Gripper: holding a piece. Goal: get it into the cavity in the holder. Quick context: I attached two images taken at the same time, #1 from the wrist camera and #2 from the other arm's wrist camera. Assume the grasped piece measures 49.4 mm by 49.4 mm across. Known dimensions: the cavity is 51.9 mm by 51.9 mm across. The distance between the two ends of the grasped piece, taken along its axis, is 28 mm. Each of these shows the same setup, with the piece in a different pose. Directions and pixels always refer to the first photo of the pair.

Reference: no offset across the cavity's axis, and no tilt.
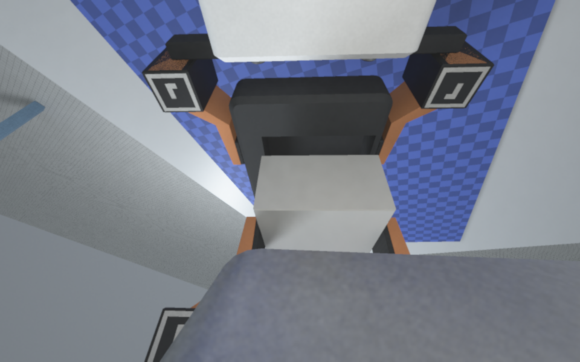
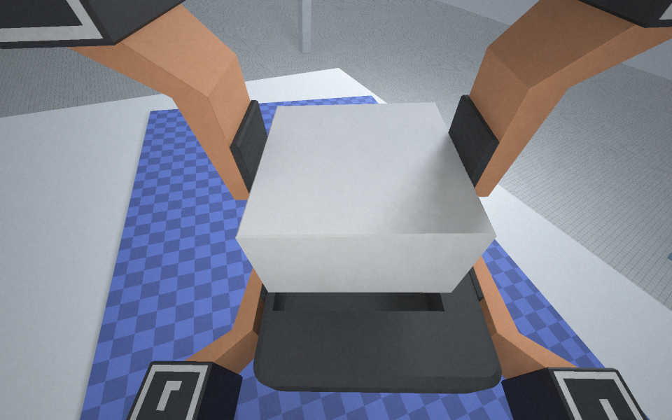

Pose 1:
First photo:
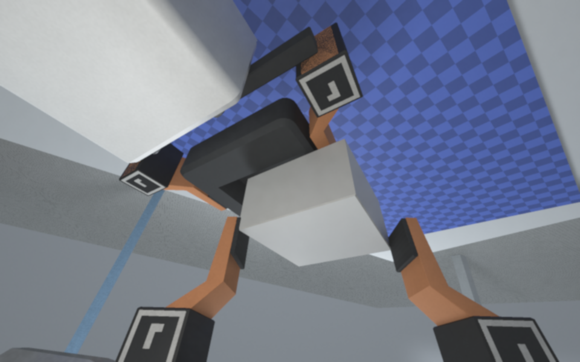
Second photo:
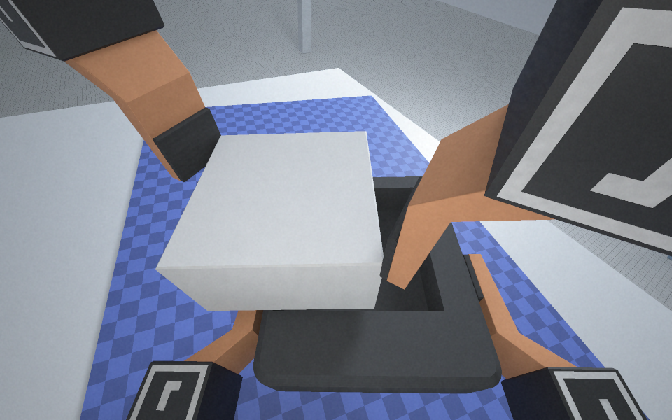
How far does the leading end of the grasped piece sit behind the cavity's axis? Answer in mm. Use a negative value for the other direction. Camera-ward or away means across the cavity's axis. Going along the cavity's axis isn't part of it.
-11.5
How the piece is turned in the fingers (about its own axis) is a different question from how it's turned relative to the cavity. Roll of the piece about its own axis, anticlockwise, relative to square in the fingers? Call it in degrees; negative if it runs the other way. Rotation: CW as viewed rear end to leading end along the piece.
29.6
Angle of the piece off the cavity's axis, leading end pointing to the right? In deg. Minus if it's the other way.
0.0
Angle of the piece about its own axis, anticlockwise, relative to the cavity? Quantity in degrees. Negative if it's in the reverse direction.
0.9

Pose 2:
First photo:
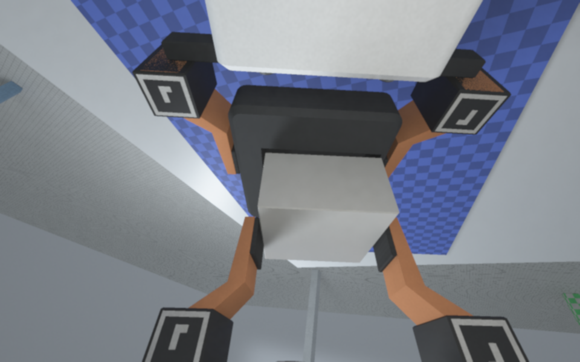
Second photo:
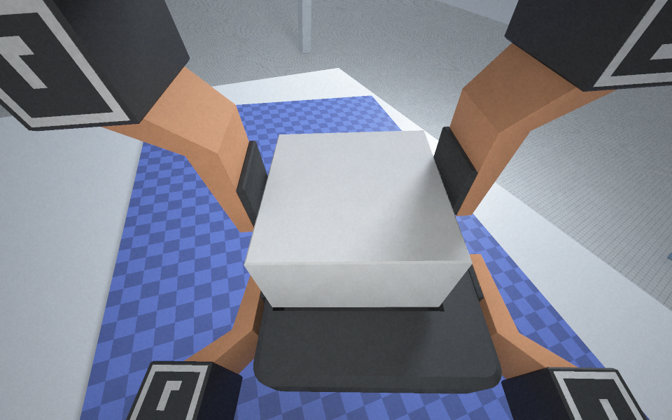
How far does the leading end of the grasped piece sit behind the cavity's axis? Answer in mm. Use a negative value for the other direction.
-0.6
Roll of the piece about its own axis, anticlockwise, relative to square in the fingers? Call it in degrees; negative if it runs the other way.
-4.3
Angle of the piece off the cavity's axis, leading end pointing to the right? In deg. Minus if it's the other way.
-0.6
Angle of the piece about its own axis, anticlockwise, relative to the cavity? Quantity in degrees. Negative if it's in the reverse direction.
0.0

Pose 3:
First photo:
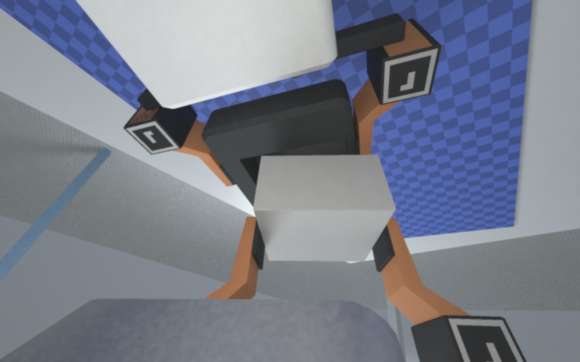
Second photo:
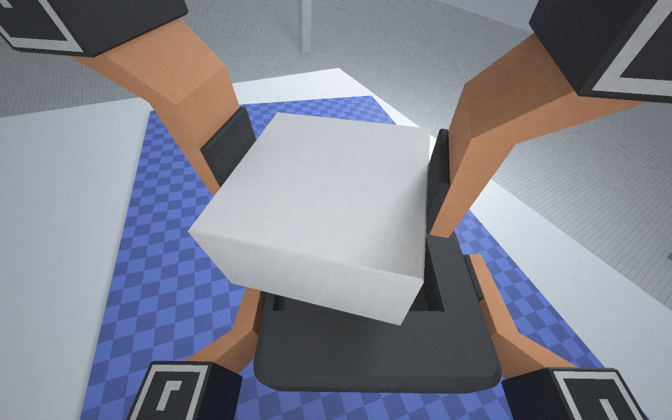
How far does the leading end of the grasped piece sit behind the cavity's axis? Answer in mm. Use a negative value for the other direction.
-3.8
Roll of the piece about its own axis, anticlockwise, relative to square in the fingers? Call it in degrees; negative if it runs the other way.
0.0
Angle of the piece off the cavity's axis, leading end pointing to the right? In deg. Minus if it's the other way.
-0.3
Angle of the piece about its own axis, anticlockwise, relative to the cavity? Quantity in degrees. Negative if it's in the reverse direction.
-13.7

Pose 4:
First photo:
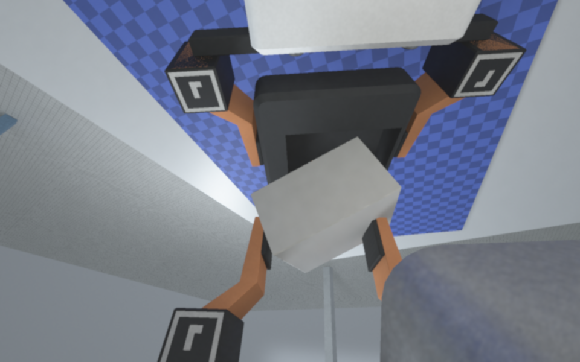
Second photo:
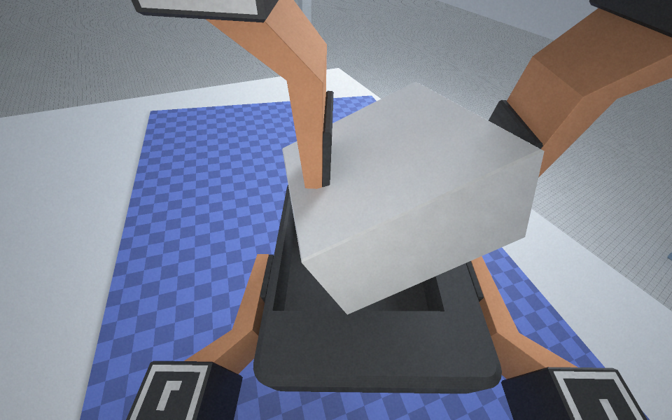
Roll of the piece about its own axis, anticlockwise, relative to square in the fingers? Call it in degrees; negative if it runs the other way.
15.1
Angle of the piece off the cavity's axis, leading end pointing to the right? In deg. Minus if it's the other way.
-18.1
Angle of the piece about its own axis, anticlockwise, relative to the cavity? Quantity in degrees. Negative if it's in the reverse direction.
16.3

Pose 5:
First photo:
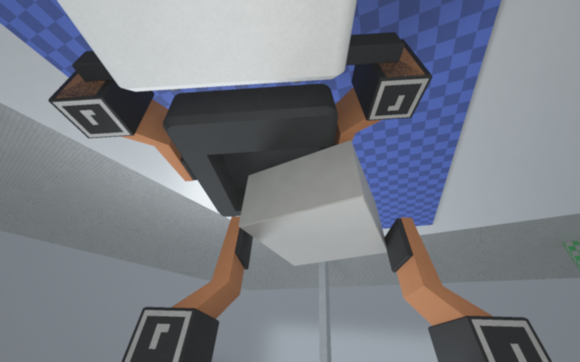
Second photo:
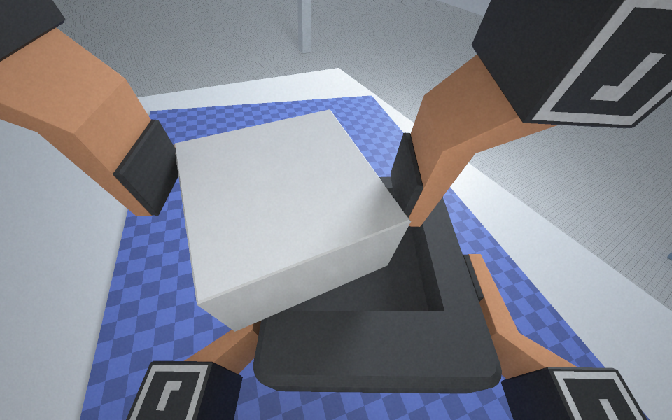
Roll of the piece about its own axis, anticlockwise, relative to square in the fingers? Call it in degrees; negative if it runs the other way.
25.2
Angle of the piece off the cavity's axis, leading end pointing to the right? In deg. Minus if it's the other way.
4.7
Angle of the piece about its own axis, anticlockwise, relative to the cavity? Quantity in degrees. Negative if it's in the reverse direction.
25.2
